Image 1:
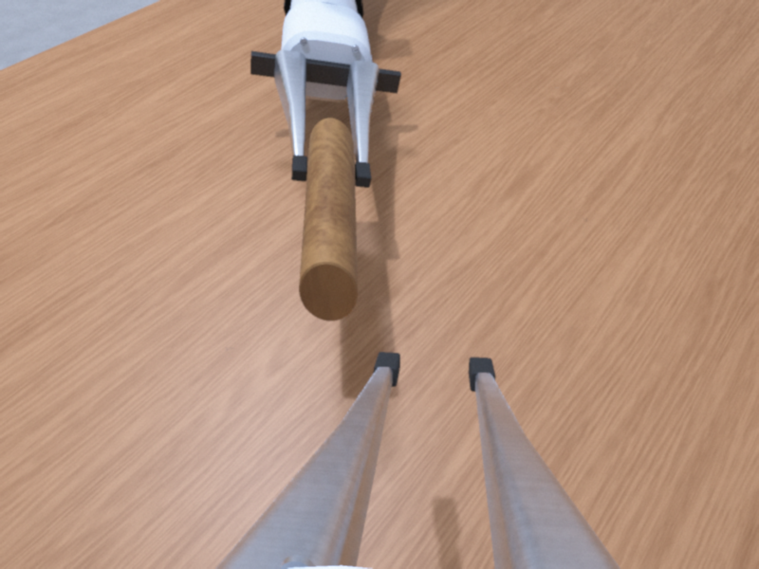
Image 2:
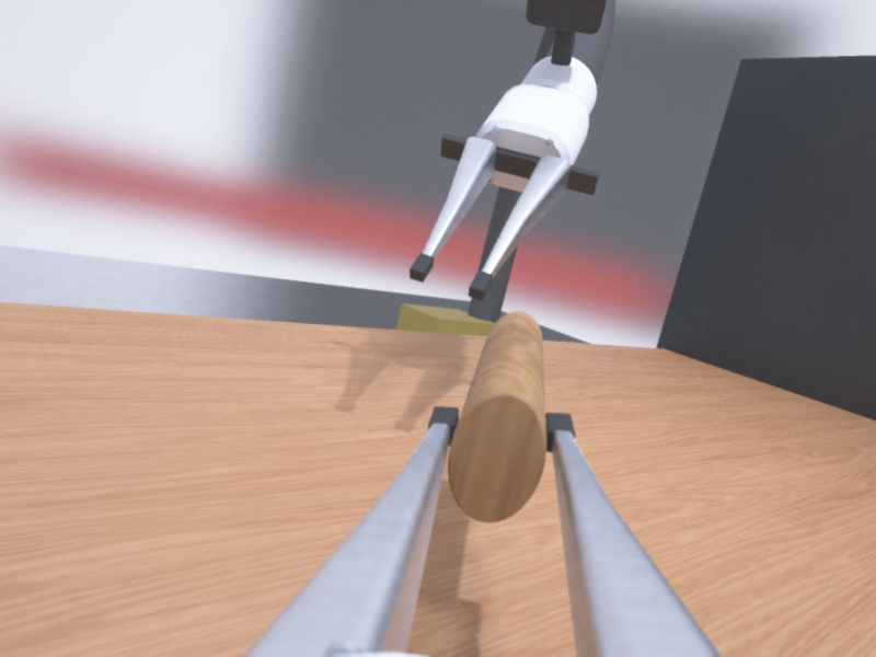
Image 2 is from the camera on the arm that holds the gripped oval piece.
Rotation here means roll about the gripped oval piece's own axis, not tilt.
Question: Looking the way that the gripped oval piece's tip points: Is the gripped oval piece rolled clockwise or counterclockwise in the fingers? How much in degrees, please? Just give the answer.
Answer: clockwise, 11°

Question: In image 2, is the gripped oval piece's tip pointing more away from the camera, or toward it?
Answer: away

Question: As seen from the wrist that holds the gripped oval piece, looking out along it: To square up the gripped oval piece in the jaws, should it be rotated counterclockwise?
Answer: yes

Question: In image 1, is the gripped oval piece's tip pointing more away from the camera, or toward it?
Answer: toward
